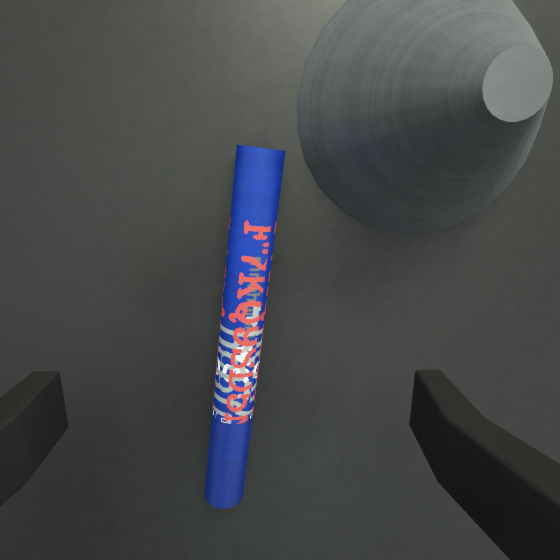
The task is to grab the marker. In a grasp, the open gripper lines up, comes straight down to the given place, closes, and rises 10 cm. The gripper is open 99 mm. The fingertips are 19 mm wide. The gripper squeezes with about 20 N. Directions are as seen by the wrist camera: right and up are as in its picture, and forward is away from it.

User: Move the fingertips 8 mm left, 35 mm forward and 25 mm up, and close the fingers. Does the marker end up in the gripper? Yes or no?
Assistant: Yes
